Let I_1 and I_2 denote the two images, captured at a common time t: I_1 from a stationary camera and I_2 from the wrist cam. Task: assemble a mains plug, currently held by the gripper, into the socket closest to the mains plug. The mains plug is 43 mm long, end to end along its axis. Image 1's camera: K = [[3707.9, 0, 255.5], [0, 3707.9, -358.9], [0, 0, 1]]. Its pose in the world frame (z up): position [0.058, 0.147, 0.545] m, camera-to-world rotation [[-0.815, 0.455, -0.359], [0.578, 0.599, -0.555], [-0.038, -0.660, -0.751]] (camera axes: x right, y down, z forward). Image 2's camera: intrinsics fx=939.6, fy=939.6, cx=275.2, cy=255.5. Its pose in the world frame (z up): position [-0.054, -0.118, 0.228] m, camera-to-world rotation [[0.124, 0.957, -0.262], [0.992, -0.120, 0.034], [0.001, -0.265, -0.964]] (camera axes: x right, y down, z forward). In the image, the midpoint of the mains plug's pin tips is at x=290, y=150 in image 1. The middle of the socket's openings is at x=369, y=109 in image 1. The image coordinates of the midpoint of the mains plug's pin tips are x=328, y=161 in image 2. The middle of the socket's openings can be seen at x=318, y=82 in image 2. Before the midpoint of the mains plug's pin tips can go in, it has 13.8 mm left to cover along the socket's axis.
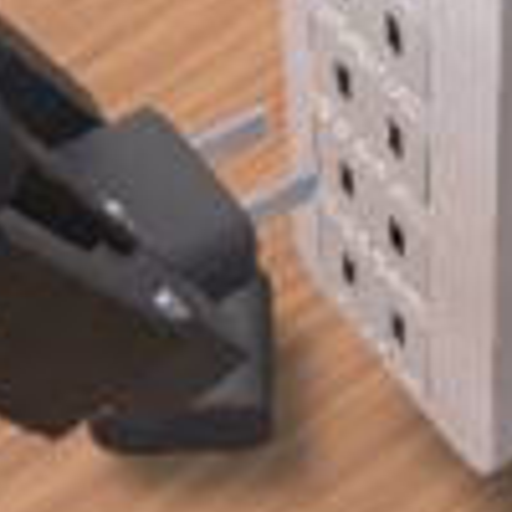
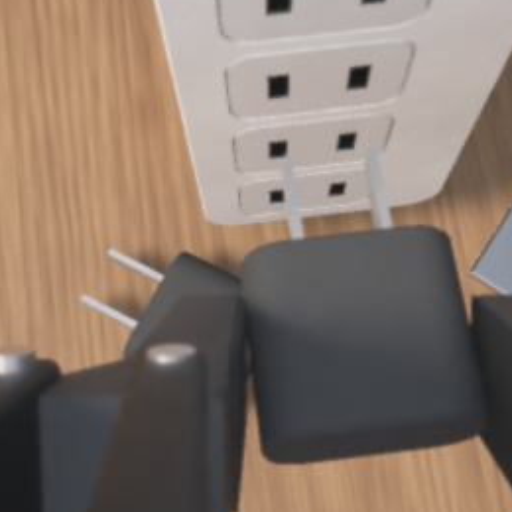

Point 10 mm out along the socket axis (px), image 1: x=313, y=144
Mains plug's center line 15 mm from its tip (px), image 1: x=205, y=191
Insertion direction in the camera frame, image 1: [0.82, -0.45, 0.36]
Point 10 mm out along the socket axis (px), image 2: x=327, y=141
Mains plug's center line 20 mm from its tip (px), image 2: x=348, y=281
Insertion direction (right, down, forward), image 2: [-0.12, -0.96, 0.26]
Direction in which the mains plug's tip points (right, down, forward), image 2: [-0.12, -0.89, 0.43]
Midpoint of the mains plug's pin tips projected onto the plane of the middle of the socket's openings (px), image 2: x=315, y=79
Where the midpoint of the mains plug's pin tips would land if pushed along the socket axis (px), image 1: x=366, y=102
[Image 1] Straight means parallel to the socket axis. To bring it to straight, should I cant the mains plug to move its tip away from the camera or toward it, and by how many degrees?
Tip toward the camera, 9.2°
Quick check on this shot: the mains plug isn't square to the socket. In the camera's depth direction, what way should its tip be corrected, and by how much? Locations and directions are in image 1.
Toward the camera, 9.2°
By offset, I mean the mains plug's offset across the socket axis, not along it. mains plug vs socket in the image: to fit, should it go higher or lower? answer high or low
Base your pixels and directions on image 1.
low
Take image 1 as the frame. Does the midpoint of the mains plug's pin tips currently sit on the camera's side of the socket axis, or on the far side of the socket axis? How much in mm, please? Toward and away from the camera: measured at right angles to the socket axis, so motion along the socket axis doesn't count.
0.9 mm to the camera's side
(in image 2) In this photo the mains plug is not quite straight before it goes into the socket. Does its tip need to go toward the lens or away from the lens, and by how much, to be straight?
Toward the lens, 10.5°
